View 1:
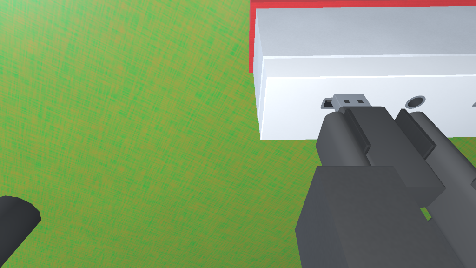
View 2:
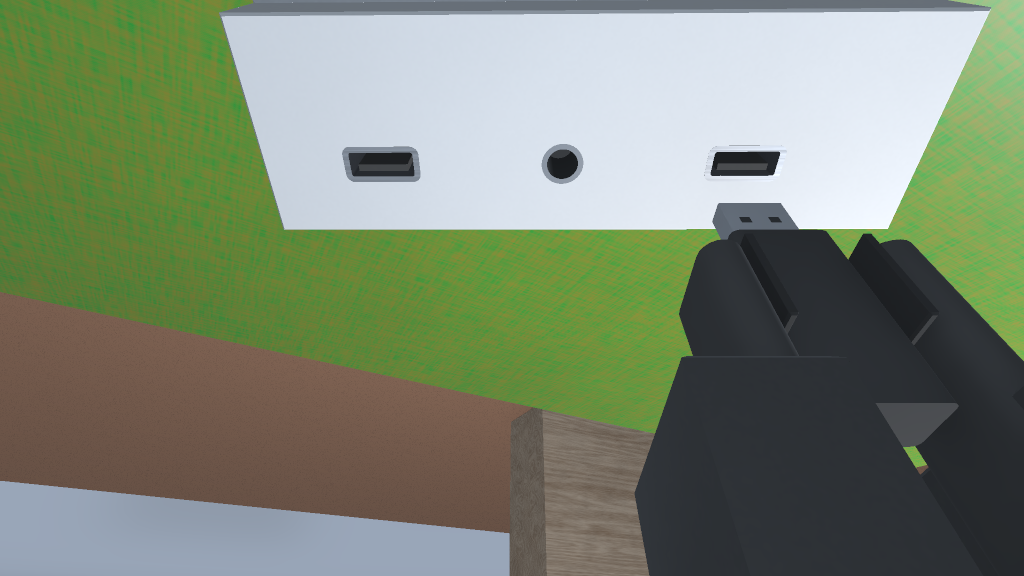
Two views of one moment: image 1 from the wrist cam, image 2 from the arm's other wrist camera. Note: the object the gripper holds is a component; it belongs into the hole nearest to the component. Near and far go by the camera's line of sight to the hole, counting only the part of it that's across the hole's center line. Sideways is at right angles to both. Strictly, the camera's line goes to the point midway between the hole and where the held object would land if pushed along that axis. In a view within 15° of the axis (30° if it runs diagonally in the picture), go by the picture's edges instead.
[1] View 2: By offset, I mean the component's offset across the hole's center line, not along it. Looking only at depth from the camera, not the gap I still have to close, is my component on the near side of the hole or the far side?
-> It's on the far side.

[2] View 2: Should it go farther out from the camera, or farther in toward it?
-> Farther in toward the camera, 5.4 mm.

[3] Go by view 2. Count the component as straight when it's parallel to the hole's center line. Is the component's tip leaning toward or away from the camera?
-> It's leaning toward the camera.

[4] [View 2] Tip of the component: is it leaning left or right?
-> Right.
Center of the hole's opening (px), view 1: [338, 103]
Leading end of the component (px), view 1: [346, 98]
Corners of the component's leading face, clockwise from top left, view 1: [333, 93], [363, 93], [359, 102], [330, 102]
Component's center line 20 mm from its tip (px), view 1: [366, 130]
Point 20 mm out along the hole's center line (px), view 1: [352, 137]
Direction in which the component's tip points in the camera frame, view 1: [0.00, -0.68, 0.74]
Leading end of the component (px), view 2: [745, 212]
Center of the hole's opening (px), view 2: [744, 163]
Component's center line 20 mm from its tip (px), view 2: [787, 281]
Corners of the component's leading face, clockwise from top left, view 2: [717, 202], [781, 202], [773, 221], [711, 221]
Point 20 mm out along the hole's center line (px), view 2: [790, 210]
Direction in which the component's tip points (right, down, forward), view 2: [0.00, -0.68, 0.74]
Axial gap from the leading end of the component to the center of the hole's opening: 5.2 mm
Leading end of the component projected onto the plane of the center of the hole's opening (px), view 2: [736, 200]
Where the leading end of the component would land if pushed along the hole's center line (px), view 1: [343, 90]
